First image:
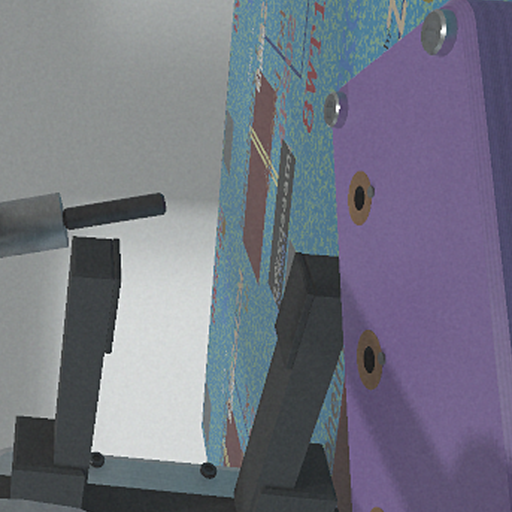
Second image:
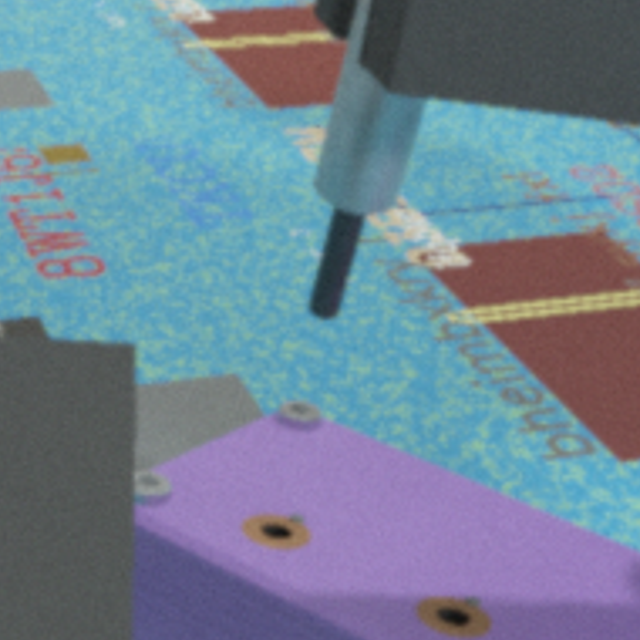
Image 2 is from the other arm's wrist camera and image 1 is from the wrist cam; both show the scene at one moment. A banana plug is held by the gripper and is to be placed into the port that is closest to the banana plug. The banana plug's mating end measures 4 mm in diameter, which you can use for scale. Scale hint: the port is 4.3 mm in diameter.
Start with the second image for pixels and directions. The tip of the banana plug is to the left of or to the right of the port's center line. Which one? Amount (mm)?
1.1 mm right
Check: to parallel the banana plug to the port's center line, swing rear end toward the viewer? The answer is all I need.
No
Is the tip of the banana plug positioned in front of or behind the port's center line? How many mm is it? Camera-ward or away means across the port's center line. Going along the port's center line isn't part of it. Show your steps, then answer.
The second image: tip at (322, 312), port at (276, 531)
The first image: tip at (165, 203), port at (359, 198)
Let g be the gap along the axis, d the offset away from the second image's camera, and s the offset to the right in the second image
s ≈ 1.1 mm
In the second image it looks 27.2 mm out along the axis: 0.88 g + 0.48 d = 27.2
In the first image it looks 31.1 mm out along the axis: 0.92 g - 0.28 d - 0.27 s = 31.1
Solving: g = 33.0 mm, d = -3.8 mm
So: 3.8 mm in front
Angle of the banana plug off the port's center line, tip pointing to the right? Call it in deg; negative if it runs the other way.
-4
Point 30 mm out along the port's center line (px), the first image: (186, 185)
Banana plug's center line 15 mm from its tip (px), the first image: (80, 216)
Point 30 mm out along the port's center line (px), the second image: (311, 323)
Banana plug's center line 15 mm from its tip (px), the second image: (350, 211)
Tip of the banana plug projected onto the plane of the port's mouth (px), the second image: (282, 546)
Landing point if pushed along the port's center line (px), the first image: (354, 216)
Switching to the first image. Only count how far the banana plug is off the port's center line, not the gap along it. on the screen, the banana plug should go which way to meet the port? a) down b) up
b
